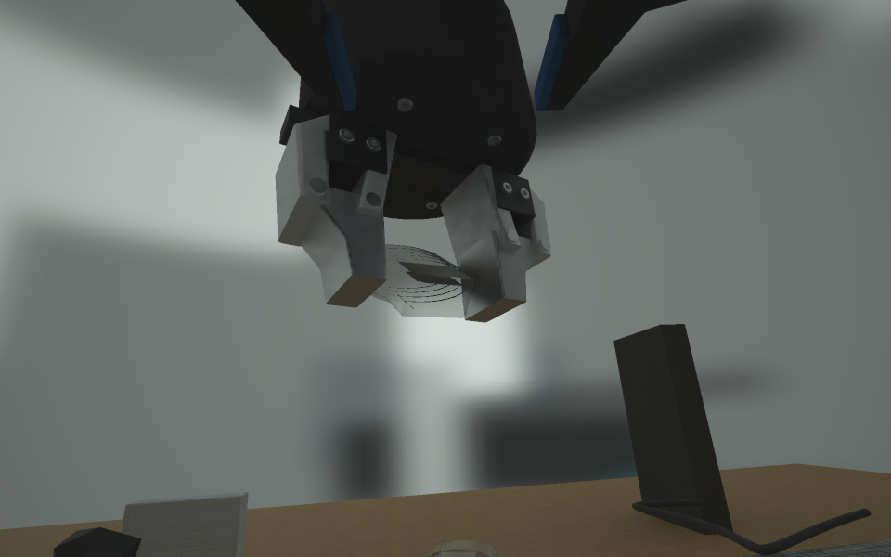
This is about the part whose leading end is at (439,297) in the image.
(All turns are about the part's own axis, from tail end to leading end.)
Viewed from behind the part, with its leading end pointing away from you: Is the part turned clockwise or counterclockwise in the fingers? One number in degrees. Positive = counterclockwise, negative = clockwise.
-5

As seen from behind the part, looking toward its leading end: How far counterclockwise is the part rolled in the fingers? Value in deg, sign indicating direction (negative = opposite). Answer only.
-5
